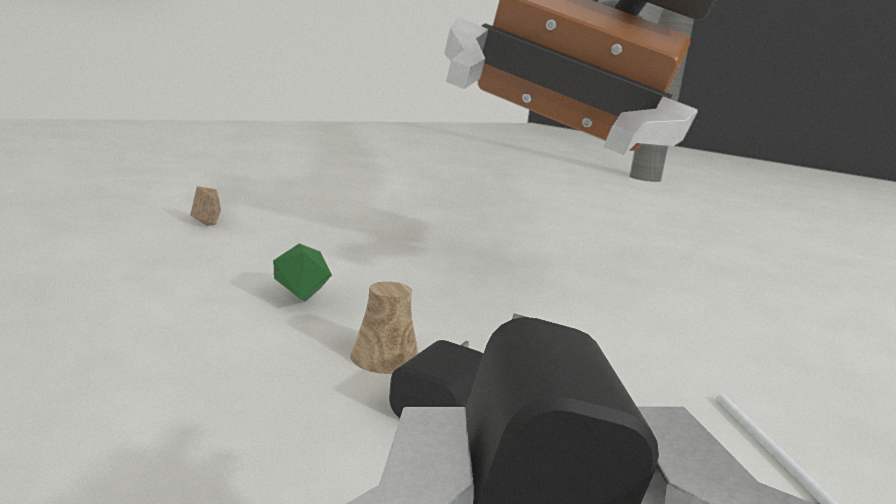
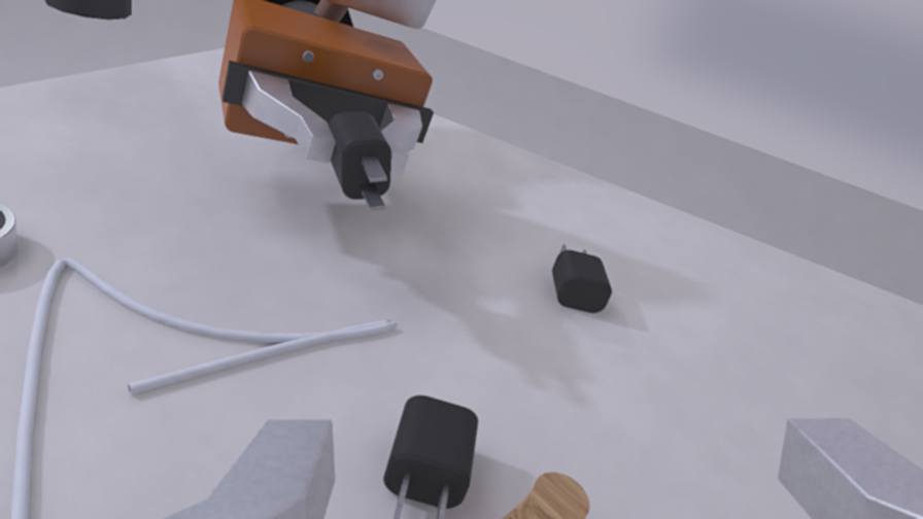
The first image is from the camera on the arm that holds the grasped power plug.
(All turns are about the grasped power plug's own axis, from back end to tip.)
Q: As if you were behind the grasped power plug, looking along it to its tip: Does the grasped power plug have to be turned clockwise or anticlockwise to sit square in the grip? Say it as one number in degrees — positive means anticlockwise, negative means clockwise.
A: +16
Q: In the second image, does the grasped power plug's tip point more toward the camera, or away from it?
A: Toward
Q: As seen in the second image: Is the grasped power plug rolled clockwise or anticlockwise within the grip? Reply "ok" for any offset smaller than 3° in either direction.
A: Anticlockwise
